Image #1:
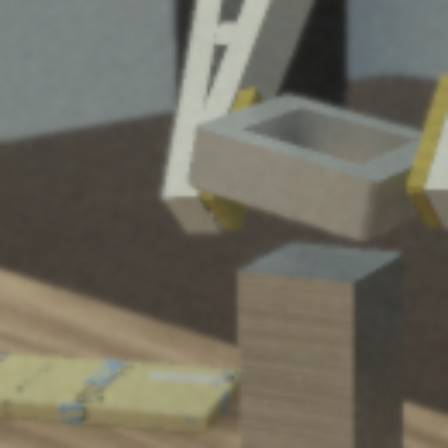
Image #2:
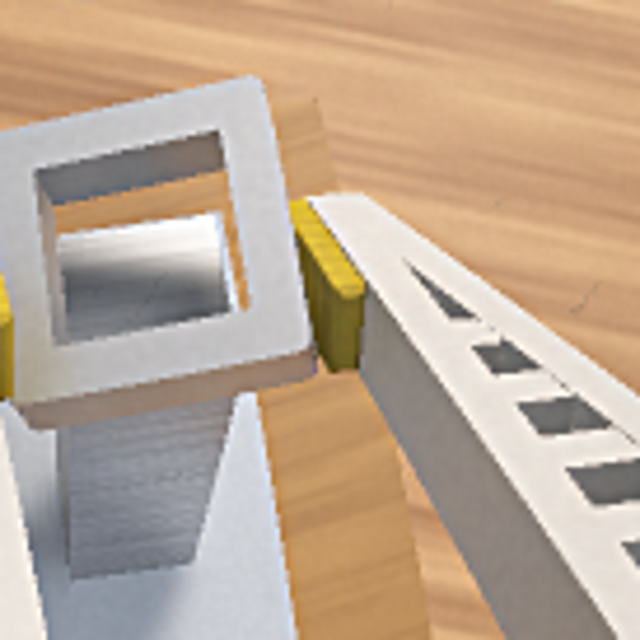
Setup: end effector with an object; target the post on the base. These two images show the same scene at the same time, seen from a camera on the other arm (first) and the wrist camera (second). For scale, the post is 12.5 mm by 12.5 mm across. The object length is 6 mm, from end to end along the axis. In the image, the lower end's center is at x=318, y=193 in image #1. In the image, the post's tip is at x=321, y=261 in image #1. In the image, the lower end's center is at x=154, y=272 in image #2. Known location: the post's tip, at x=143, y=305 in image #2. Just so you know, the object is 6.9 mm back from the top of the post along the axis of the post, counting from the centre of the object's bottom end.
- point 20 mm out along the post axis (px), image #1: x=319, y=62
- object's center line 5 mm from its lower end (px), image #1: x=327, y=145
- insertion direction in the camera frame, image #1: [0.06, 0.95, 0.29]
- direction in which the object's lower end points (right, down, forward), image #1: [-0.11, 0.91, 0.40]
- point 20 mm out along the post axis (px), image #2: x=152, y=178
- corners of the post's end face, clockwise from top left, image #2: x=46, y=240, x=212, y=215, x=242, y=373, x=69, y=398
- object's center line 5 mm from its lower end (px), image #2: x=141, y=243
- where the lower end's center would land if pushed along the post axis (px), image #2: x=151, y=310
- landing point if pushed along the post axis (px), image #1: x=318, y=260

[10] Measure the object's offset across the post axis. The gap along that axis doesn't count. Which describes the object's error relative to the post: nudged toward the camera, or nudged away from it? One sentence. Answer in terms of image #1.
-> It's nudged away from the camera.

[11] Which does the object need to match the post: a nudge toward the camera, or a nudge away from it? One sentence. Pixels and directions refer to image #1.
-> It needs a nudge toward the camera.

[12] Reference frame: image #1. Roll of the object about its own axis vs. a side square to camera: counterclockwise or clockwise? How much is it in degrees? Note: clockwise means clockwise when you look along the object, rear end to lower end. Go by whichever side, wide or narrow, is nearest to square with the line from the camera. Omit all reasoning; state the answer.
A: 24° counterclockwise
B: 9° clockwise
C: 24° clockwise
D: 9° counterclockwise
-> C

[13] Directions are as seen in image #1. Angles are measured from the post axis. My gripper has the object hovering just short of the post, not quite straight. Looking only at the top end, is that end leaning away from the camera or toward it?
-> Toward the camera.

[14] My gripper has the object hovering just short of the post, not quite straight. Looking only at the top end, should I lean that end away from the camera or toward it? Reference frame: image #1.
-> Away from the camera.
